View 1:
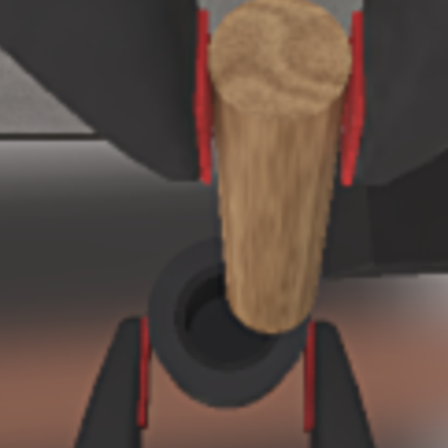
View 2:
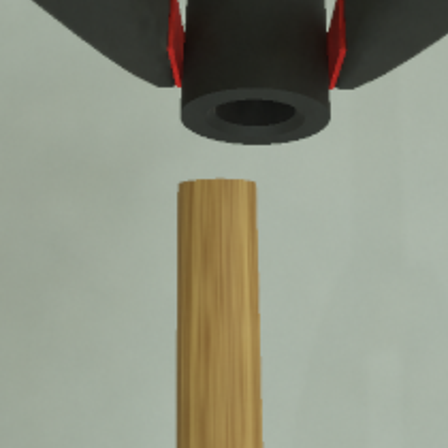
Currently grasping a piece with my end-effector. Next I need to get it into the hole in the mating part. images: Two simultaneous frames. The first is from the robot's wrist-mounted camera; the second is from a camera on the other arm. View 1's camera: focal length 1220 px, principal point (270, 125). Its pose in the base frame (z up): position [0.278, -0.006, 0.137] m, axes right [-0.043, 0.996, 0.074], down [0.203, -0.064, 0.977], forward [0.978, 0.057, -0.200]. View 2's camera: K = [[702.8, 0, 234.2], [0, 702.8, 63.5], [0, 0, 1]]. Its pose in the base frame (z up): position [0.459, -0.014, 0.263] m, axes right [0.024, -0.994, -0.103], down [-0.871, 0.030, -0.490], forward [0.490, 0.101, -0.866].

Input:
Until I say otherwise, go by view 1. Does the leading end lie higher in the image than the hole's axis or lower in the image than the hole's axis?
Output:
higher

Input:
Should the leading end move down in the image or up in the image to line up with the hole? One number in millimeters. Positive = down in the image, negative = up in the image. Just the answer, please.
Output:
4

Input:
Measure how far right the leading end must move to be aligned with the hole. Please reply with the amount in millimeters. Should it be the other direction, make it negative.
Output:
-8

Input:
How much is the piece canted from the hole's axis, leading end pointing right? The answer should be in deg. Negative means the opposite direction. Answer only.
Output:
1.7

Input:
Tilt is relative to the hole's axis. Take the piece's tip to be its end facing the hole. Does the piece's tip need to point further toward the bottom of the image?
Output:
No
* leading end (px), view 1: (271, 289)
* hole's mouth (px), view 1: (228, 316)
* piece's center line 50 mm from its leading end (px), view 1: (275, 195)
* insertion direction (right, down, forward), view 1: [-0.04, 0.25, 0.97]
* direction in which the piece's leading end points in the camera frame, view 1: [-0.01, 0.41, 0.91]
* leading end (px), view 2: (217, 184)
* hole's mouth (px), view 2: (255, 119)
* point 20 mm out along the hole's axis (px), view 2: (254, 210)
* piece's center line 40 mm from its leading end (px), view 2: (218, 388)
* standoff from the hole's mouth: 13 mm
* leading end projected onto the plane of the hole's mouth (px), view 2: (218, 125)
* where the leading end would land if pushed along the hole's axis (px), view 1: (269, 297)
